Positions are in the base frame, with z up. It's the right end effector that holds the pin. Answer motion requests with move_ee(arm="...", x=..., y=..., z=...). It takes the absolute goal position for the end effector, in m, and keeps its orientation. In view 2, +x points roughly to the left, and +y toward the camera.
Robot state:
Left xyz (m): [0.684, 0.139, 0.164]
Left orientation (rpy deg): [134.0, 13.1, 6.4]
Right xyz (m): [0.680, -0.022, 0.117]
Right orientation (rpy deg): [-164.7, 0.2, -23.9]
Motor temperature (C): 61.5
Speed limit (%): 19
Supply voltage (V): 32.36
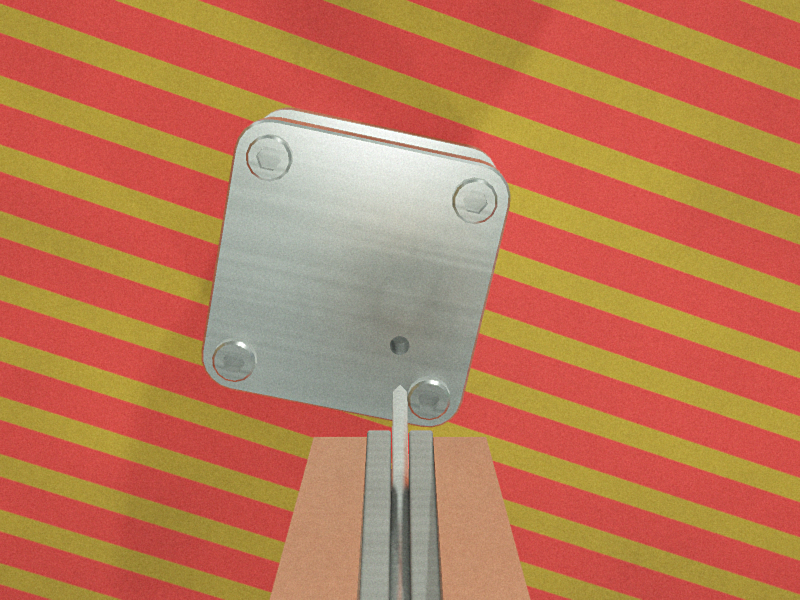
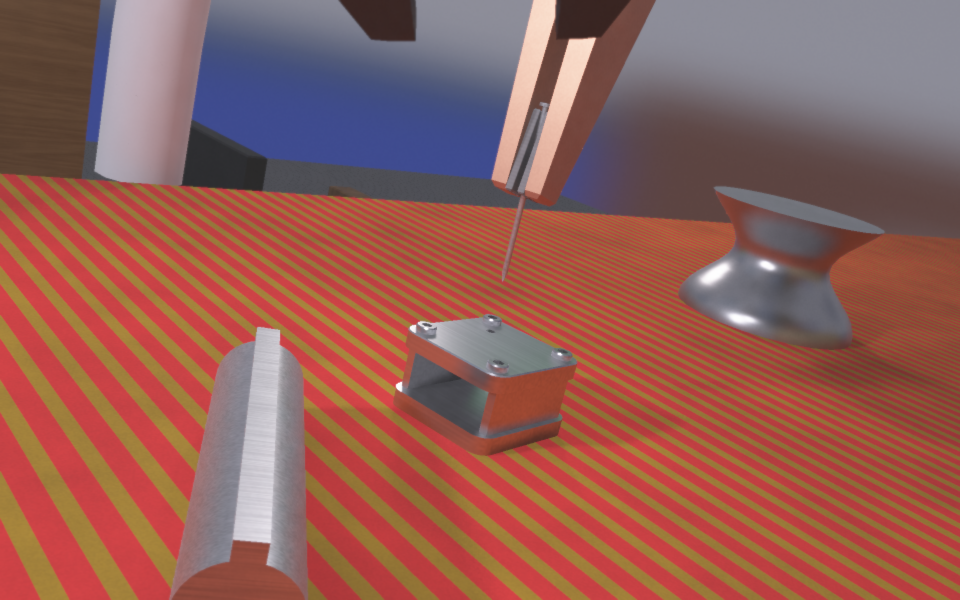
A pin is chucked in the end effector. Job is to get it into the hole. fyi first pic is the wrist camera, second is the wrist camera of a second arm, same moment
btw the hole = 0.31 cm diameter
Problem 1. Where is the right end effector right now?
[0.680, -0.022, 0.117]
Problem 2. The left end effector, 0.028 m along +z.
move_ee(arm="left", x=0.684, y=0.139, z=0.192)
